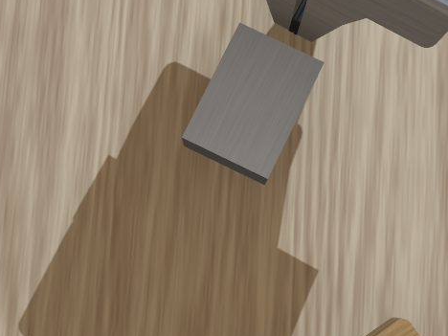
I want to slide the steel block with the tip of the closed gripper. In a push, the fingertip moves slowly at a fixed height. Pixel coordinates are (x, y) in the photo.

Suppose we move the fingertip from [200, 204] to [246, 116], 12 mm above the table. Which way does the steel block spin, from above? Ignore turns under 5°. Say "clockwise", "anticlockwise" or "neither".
neither
